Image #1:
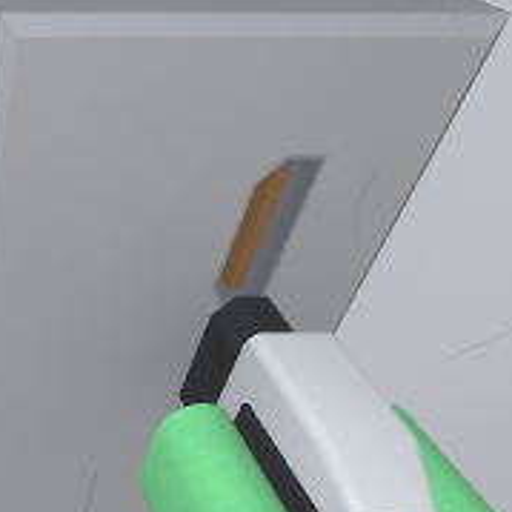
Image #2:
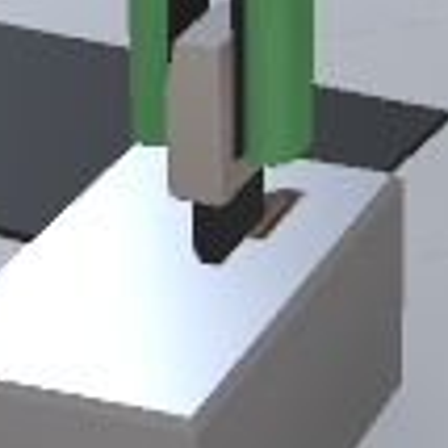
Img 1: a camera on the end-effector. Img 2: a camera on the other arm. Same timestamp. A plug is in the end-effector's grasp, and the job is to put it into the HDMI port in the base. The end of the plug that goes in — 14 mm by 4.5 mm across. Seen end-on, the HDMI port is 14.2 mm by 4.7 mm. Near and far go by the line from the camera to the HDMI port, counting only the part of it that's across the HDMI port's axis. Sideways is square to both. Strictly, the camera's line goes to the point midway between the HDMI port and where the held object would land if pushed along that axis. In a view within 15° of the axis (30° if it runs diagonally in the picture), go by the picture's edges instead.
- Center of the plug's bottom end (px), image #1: (215, 355)
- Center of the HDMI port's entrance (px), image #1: (260, 238)
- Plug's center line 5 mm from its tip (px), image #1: (233, 386)
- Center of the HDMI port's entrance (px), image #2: (267, 212)
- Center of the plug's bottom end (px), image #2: (226, 239)
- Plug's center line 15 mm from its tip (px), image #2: (223, 128)
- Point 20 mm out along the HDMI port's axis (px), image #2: (264, 67)
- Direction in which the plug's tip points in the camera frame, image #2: [0.03, 0.84, 0.54]
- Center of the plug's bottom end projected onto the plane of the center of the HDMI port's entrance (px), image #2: (226, 252)
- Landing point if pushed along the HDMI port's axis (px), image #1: (209, 345)
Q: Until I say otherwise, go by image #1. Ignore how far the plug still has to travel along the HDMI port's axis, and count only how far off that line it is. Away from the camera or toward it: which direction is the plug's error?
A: Away from the camera.
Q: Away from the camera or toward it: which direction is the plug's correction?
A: Toward the camera.
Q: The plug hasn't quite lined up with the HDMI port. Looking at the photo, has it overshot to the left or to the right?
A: It has overshot to the left.
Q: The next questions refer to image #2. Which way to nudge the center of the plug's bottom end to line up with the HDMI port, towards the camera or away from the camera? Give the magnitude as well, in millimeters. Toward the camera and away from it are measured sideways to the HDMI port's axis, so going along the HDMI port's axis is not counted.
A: 10.5 mm away
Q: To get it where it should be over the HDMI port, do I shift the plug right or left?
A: right
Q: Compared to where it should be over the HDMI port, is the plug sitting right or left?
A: left
